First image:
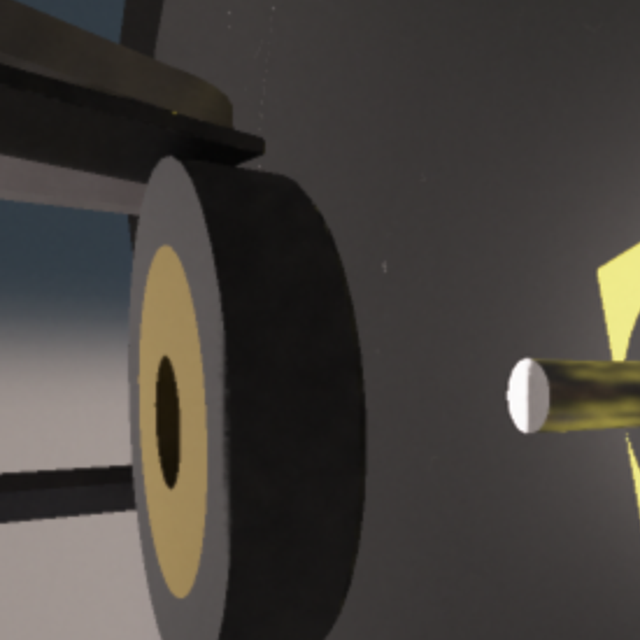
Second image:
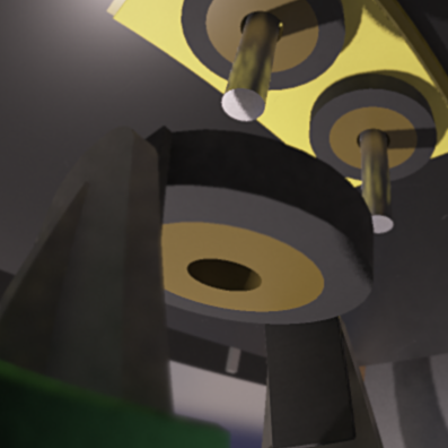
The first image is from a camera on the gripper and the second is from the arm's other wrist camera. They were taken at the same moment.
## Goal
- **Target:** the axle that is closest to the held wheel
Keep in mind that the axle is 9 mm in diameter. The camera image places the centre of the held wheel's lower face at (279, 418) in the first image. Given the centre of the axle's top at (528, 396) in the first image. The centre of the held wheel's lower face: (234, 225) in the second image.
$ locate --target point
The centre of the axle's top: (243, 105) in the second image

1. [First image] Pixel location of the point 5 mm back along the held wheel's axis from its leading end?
(219, 420)
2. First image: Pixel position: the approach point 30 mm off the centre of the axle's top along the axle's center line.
(263, 402)
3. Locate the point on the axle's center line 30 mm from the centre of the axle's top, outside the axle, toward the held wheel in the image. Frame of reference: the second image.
(215, 226)
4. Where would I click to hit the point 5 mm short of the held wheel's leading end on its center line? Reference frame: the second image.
(228, 252)
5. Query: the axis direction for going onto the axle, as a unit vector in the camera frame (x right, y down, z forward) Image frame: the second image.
[0.19, -0.91, 0.37]
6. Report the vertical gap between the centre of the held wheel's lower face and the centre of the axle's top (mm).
29.3 mm
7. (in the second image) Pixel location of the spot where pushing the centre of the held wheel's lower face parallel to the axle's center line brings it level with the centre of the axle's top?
(257, 106)
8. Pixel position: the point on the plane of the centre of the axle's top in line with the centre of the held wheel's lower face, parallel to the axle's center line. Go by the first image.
(540, 409)
